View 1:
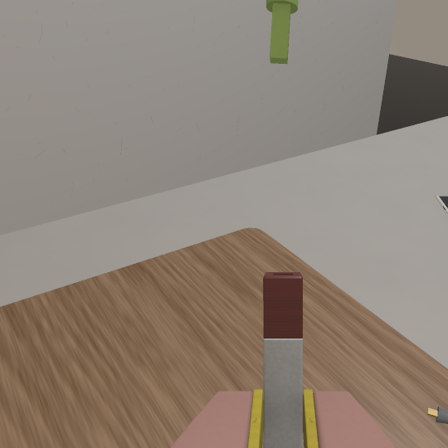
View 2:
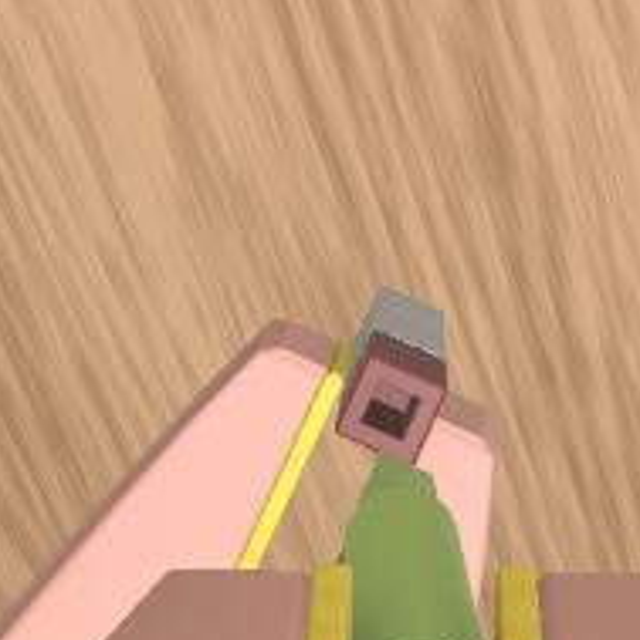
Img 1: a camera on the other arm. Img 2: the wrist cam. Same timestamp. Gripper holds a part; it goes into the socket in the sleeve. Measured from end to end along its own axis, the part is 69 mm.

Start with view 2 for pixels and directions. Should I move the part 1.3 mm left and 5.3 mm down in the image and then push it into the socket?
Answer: No. Swing the part's tail end 3 degrees left, pivoting on its tip. Then make that move, and slide it straight in.
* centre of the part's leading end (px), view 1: [278, 60]
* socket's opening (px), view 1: [283, 273]
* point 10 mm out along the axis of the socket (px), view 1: [283, 226]
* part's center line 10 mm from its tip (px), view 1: [281, 15]
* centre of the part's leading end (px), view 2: [394, 488]
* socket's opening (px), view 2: [390, 410]
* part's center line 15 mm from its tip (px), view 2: [404, 562]
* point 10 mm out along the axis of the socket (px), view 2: [388, 436]
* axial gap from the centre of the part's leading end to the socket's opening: 46.5 mm
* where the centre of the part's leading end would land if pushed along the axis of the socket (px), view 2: [405, 352]
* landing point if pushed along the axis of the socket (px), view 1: [278, 271]
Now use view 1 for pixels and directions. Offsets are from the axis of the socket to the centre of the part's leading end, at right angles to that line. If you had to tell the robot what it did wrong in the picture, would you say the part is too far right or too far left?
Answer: I'd say it's too far left.
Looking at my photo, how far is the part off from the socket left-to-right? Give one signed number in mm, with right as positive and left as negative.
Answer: -1.0 mm
